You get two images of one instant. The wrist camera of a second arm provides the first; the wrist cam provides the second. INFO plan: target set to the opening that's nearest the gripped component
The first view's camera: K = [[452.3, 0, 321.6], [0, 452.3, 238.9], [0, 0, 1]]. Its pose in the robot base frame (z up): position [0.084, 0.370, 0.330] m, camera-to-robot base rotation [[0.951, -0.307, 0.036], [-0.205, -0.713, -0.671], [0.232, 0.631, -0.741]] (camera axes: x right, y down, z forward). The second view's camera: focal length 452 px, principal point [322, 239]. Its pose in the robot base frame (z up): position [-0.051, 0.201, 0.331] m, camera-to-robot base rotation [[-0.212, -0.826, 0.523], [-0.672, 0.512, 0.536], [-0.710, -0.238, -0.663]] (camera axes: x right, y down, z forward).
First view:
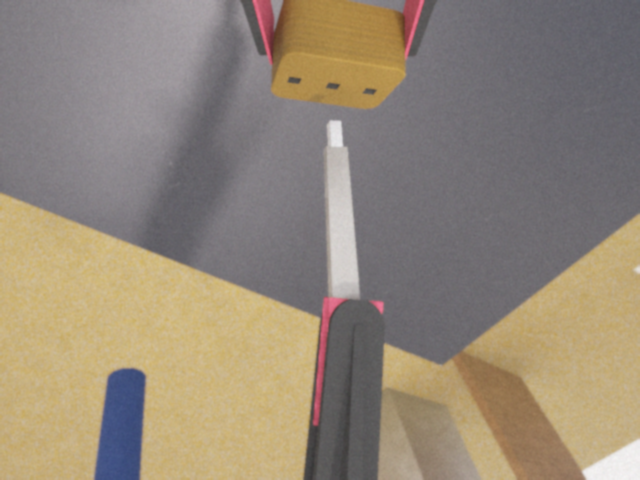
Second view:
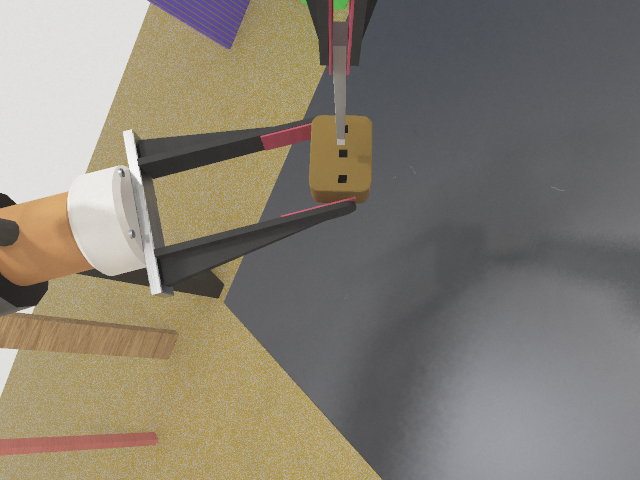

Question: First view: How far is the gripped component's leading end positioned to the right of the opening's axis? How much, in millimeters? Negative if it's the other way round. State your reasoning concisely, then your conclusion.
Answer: Leading end at [333, 122], opening at [332, 86]
Gap along the axis ≈ 14.5 mm
Pushed straight in, it lands at [334, 84]
Its miss has a component of 1.5 px right
Scale that way ≈ 2.77 px/mm
Offset = 1.5 / 2.77 = 0.5 mm
So: 0.5

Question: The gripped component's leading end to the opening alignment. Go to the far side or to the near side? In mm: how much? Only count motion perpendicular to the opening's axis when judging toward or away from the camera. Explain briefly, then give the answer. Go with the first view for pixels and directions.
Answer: The first view: leading end at [333, 122], opening at [332, 86]
The second view: leading end at [341, 141], opening at [343, 153]
Let g be the gap along the axis, d the offset away from the first view's camera, and s the offset to the right in the first view
s ≈ 0.6 mm
In the first view it looks 12.4 mm out along the axis: 0.89 g + 0.45 d = 12.4
In the second view it looks -1.3 mm across the axis (right is positive): 0.96 d - 0.28 s = -1.3
Solving: g = 14.5 mm, d = -1.2 mm
So: 1.2 mm to the far side

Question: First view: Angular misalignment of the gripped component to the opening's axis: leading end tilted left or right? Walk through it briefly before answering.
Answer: Leading end at [333, 122]
50 mm back along its center line: [342, 263]
If it were straight, that would be at [331, 263]
The difference has a component of 10.3 px right
At about 2.94 px/mm, that's 10.3 / 2.94 = 3.5 mm
Its back end leans asin(3.5 / 50) = 4° that way, so its leading end points left
So: left

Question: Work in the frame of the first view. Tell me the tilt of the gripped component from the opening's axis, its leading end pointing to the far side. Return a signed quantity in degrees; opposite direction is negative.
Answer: 0

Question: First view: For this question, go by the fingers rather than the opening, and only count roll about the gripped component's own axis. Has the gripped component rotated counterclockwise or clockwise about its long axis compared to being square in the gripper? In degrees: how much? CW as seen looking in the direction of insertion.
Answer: Unclear from this view: somewhere between 10 degrees clockwise and 22 degrees counterclockwise. I'd look again from closer, or from another side.

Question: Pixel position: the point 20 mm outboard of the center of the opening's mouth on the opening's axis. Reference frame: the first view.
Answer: [332, 139]

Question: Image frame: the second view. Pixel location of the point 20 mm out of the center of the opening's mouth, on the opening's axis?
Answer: [343, 137]

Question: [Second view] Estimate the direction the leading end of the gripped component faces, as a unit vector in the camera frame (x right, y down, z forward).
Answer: [0.04, 0.28, 0.96]

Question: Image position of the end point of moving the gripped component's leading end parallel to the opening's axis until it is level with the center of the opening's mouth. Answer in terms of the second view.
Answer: [340, 153]

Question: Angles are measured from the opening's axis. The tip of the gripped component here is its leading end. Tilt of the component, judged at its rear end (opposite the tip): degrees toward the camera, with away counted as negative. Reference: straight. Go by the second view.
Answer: -4°
